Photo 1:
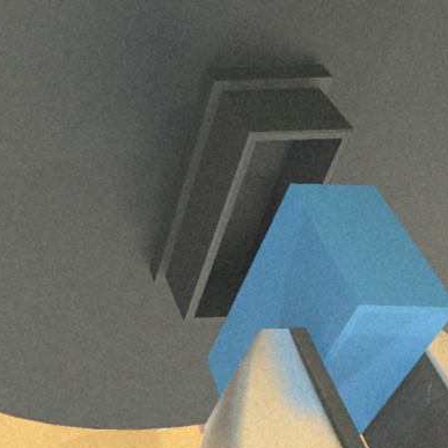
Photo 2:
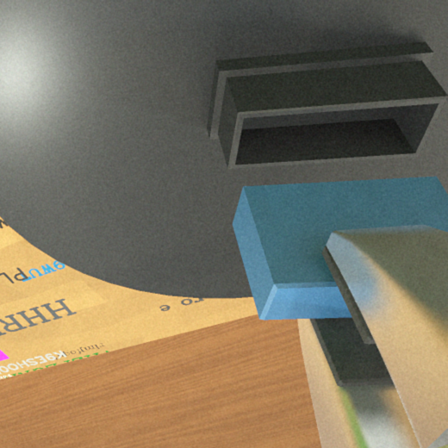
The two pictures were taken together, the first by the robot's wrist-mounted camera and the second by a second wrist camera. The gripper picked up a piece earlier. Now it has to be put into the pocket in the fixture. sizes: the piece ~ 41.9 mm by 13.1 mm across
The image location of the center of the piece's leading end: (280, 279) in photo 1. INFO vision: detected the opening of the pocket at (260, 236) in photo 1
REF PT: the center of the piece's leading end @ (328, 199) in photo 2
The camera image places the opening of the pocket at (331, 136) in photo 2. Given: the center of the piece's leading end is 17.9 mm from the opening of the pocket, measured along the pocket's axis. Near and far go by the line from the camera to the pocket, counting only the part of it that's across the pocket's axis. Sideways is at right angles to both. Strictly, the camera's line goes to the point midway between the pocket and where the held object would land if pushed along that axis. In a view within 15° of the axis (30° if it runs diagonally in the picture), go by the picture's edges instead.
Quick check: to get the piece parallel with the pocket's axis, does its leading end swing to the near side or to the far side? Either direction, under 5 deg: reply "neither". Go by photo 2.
neither
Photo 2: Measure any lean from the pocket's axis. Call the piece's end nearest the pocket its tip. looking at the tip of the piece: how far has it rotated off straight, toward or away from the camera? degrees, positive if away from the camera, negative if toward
-3°
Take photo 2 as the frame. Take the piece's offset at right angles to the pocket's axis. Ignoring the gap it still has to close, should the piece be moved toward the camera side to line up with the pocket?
Yes
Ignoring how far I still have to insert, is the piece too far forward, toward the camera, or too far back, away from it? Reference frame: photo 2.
It's too far back.
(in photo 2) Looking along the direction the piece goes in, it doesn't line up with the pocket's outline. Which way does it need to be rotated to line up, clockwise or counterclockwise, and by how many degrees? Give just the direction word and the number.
counterclockwise 2
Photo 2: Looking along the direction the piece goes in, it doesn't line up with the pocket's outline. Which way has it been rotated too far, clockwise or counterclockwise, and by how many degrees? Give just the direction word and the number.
clockwise 2
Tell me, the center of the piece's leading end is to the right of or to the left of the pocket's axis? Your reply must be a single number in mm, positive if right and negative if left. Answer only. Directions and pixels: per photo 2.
-6.1
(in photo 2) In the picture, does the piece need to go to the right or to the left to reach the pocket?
It needs to go to the right.
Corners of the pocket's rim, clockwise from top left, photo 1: (256, 140), (343, 138), (264, 316), (193, 318)
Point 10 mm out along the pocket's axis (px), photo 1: (279, 269)
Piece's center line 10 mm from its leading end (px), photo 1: (299, 318)
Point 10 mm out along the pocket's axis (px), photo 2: (343, 162)
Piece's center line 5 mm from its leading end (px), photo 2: (335, 214)
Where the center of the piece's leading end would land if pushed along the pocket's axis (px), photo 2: (307, 150)
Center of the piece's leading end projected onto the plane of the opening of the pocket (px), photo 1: (245, 218)
